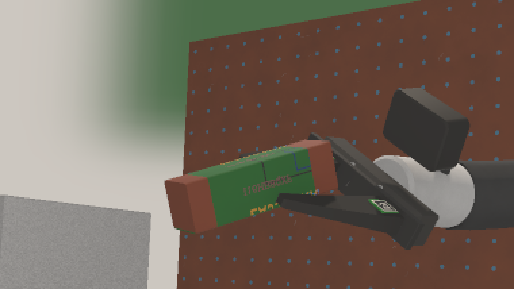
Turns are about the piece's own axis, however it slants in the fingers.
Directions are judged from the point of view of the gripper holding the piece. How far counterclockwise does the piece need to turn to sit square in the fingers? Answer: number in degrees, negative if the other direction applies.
+29
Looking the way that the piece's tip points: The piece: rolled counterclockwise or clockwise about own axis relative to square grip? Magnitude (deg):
clockwise, 29°
